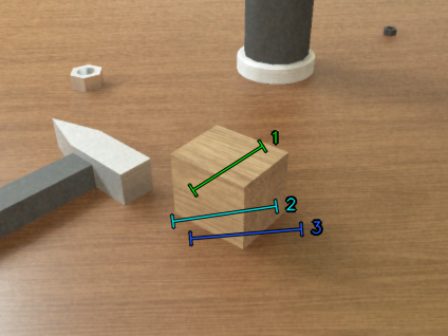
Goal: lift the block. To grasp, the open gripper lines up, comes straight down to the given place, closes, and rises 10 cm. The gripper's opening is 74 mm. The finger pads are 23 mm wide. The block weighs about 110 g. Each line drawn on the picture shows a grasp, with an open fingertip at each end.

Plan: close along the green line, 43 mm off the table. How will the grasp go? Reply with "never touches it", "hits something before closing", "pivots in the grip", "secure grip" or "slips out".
secure grip
